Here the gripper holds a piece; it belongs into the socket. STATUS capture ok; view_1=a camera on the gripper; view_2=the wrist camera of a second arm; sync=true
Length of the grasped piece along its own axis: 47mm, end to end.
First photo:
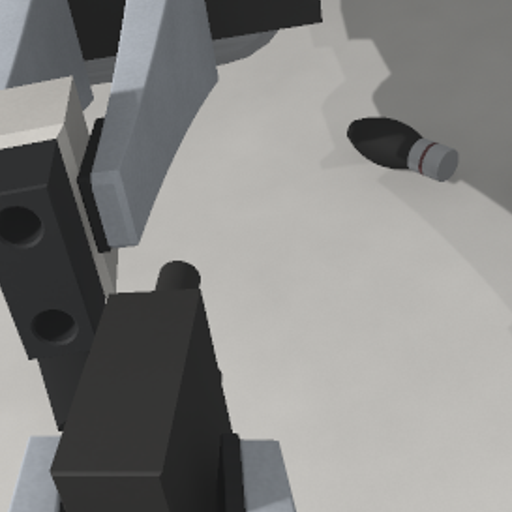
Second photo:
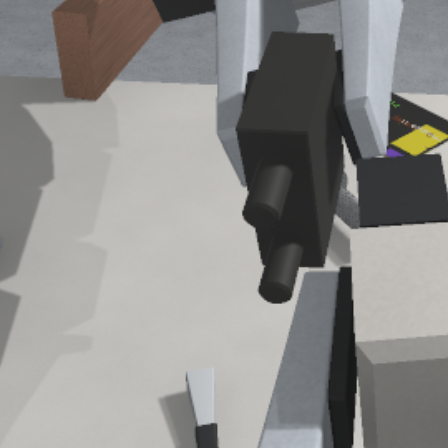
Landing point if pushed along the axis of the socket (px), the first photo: [191, 306]

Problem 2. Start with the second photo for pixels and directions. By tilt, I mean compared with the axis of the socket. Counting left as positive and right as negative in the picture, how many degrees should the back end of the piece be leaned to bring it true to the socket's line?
10°

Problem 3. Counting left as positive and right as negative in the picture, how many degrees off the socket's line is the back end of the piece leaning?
-10°

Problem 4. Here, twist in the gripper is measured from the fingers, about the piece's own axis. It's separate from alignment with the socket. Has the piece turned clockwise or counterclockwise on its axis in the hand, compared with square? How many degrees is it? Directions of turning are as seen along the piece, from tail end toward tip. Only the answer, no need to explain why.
Counterclockwise, 13°
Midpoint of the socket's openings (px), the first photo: [37, 279]

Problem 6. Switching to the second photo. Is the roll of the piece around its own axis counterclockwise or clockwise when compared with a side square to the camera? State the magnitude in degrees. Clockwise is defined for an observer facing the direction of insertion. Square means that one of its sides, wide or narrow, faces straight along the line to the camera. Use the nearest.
Clockwise, 17°
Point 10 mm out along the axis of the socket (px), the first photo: [30, 318]
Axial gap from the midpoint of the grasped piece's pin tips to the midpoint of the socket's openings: 5.2 mm
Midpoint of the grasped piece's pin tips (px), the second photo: [267, 258]

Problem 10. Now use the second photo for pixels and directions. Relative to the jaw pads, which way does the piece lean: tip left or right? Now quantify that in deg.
Left, 9°
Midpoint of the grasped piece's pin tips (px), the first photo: [192, 325]

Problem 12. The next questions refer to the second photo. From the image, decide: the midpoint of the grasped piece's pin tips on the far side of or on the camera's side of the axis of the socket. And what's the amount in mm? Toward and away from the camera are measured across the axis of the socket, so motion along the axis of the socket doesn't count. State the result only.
Far side, 11.8 mm

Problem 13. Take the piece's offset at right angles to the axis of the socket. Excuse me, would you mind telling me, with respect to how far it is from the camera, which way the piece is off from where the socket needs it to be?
Too far from the camera
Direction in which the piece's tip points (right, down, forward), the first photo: [0.18, -0.61, 0.77]
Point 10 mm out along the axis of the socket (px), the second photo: [394, 189]
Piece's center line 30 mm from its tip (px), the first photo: [162, 469]
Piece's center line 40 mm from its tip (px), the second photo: [305, 120]
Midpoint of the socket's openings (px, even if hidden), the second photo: [399, 230]
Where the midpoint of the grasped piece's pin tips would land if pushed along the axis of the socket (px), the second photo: [266, 280]

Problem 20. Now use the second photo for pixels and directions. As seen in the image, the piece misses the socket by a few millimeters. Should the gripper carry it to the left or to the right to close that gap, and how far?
To the right, 23.3 mm

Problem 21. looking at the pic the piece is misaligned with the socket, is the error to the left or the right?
to the left
